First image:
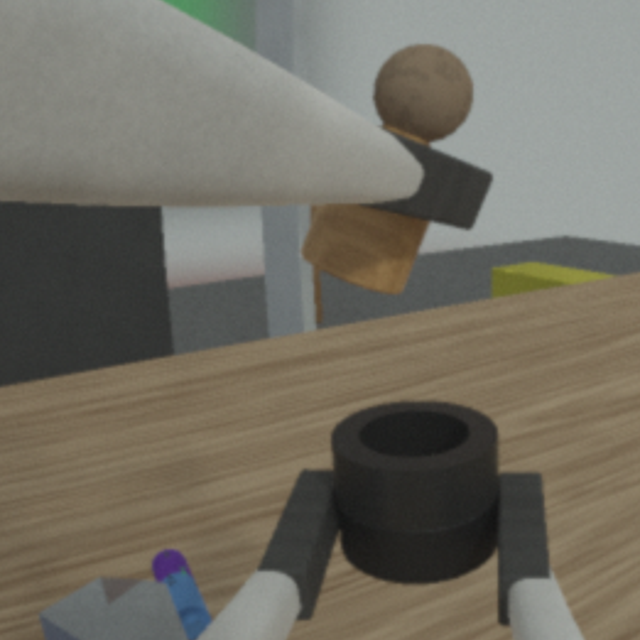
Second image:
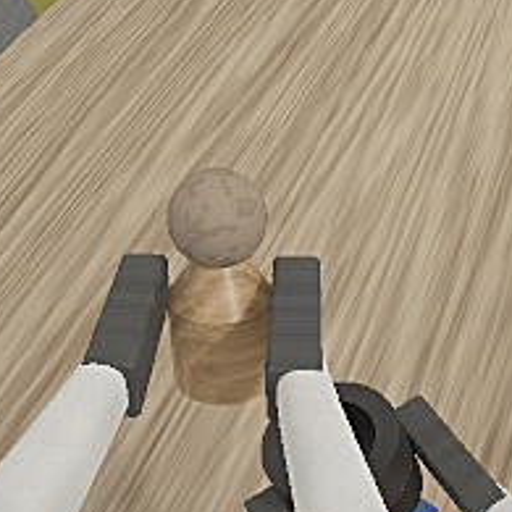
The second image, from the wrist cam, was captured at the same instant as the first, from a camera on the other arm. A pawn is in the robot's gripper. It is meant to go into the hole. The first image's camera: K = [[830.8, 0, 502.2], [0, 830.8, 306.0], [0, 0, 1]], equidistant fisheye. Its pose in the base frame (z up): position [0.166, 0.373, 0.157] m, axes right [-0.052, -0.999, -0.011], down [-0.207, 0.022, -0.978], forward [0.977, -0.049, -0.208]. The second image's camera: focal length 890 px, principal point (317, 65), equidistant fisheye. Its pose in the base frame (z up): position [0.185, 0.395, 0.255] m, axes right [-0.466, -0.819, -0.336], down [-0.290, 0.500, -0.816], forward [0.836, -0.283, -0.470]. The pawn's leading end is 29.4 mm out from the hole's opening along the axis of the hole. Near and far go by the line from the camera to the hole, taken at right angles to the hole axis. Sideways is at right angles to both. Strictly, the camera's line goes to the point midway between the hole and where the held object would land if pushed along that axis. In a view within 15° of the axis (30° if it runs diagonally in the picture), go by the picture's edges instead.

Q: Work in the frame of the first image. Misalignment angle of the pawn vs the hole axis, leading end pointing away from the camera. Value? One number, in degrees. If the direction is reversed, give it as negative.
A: -4
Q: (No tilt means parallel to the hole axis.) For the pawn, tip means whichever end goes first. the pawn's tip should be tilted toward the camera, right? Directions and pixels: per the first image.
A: no
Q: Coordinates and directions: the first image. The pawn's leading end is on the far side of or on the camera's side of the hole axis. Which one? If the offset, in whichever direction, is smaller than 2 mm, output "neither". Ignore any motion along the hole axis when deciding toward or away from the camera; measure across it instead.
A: Far side
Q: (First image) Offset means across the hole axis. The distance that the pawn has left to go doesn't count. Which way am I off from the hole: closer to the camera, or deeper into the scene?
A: Deeper into the scene.
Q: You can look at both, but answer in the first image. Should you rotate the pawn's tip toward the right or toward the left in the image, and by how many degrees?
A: Toward the right, 24°
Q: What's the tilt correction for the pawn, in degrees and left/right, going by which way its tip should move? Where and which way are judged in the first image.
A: 24° right
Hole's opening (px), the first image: (414, 432)
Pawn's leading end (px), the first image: (350, 273)
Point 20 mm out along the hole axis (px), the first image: (410, 330)
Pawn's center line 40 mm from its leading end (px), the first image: (433, 69)
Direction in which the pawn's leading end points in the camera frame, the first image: [-0.39, 0.91, 0.14]
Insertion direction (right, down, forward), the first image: [0.00, 0.96, 0.28]
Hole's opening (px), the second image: (329, 439)
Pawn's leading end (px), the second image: (225, 375)
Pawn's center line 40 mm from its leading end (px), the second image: (215, 194)
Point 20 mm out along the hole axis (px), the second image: (300, 390)
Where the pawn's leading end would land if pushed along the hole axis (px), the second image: (274, 450)
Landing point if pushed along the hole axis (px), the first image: (359, 420)
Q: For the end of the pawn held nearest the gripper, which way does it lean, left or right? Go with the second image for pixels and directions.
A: right
